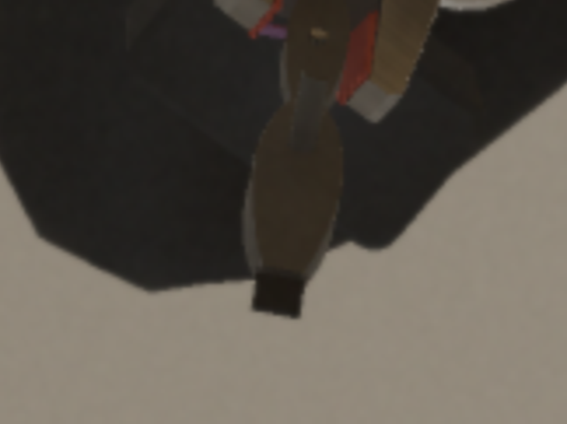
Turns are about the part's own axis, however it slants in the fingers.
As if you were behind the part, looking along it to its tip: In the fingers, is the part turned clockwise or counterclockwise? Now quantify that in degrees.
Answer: clockwise, 28 deg
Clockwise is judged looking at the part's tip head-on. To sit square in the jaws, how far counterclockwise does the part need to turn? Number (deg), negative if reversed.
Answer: -28
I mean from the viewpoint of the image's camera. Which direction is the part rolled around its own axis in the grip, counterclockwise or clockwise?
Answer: counterclockwise
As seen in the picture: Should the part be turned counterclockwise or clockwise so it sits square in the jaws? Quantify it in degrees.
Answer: clockwise, 28 deg
